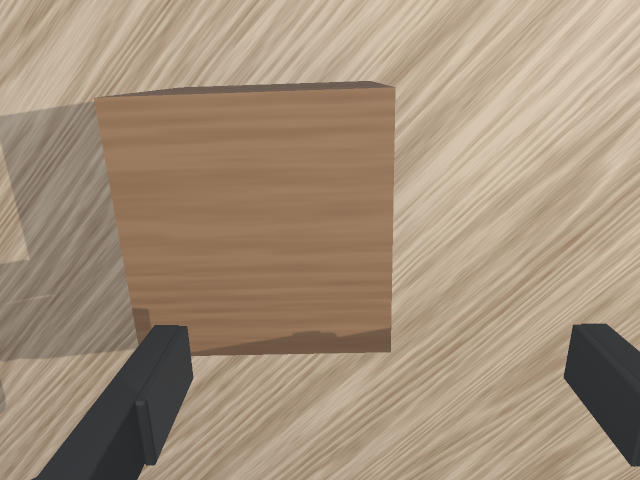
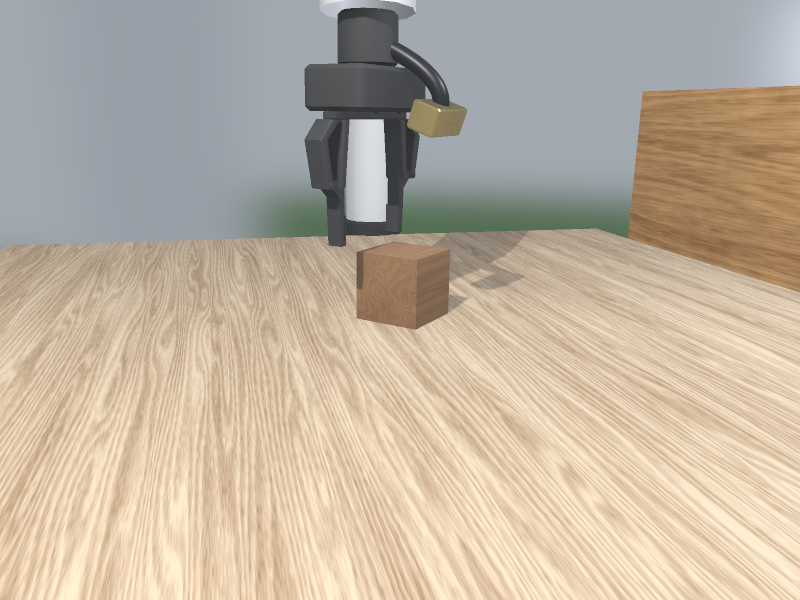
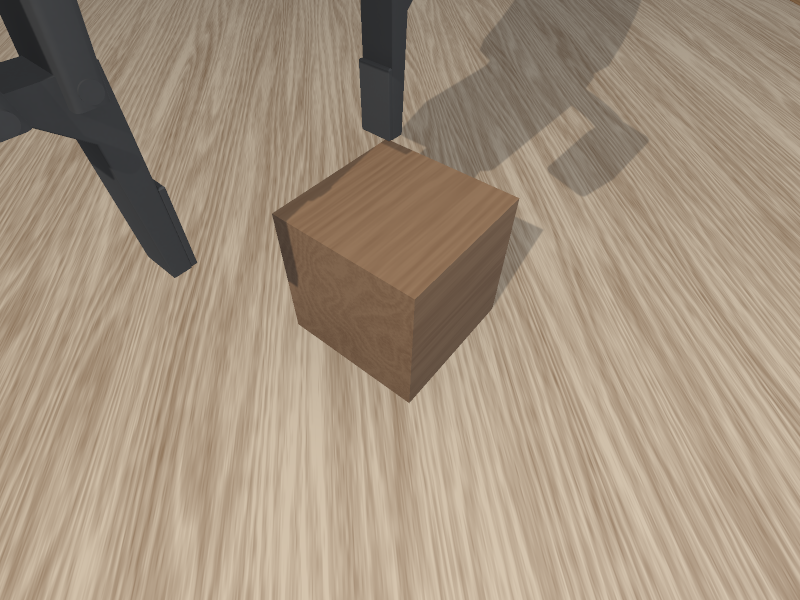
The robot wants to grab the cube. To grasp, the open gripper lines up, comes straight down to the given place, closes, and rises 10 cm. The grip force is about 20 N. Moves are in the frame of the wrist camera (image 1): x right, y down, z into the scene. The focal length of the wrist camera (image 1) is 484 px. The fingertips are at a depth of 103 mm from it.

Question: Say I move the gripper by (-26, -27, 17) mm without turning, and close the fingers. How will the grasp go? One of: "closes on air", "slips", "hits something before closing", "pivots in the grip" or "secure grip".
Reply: secure grip

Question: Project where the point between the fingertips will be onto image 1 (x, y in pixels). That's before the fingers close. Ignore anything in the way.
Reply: (263, 228)

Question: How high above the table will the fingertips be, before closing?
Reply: 49 mm
